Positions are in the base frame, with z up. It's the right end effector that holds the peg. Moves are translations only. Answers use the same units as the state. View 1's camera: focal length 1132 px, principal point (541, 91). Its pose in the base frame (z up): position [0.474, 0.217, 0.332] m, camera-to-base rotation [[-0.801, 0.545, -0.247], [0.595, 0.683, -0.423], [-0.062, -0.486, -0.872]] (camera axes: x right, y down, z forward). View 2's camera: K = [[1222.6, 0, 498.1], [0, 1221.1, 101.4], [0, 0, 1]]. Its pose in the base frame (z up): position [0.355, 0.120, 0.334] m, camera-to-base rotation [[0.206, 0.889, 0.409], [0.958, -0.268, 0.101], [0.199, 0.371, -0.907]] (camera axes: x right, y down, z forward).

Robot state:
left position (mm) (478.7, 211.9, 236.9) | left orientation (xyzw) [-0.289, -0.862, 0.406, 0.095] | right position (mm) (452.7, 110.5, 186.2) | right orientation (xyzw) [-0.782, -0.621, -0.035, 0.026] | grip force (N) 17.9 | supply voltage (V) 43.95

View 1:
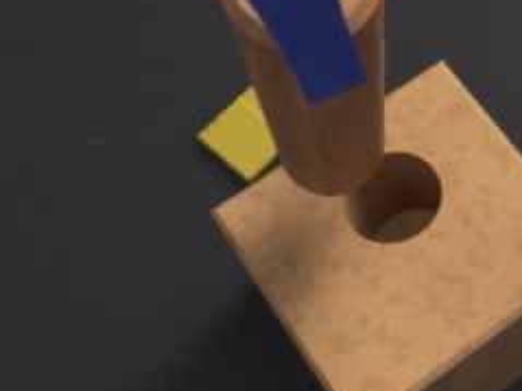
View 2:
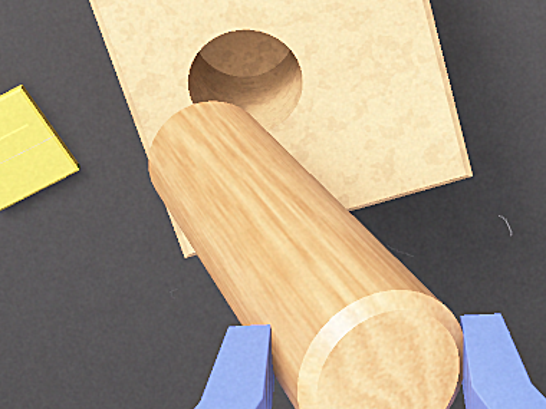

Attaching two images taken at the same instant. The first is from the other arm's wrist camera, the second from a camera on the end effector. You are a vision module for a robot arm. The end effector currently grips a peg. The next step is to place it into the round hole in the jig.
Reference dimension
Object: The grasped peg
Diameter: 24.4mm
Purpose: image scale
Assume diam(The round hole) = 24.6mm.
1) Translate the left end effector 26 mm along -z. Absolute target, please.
(478.7, 211.9, 210.9)
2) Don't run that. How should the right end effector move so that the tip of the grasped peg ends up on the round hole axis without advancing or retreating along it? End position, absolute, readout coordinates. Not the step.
(446.6, 120.7, 186.2)
